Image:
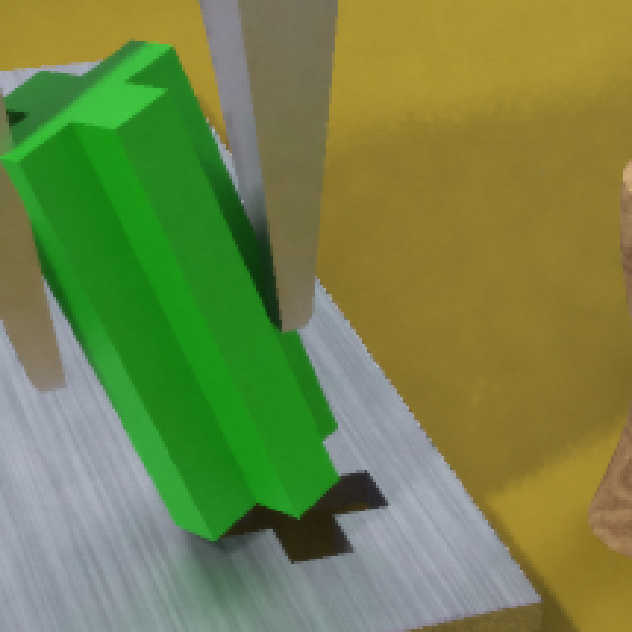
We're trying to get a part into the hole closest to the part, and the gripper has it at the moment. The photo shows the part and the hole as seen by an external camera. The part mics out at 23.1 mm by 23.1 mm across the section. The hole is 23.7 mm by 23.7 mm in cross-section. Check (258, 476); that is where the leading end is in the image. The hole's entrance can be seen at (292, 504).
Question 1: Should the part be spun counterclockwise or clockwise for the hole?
Clockwise

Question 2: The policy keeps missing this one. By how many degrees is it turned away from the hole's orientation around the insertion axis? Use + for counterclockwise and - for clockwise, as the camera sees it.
25°

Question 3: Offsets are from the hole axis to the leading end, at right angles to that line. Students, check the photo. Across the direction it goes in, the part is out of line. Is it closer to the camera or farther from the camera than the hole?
Closer

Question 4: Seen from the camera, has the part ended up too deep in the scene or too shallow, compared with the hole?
Too shallow

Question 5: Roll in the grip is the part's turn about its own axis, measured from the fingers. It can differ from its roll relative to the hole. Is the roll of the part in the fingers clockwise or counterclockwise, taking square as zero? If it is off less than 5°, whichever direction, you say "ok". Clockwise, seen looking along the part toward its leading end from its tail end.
counterclockwise

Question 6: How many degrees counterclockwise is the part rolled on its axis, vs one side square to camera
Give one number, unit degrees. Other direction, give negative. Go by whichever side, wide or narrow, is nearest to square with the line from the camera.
29

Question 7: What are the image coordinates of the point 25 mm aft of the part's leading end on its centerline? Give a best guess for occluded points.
(181, 315)

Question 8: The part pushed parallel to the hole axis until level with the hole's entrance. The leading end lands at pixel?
(258, 509)

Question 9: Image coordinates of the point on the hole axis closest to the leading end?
(293, 471)

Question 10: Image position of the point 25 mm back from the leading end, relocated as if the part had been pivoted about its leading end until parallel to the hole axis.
(256, 301)
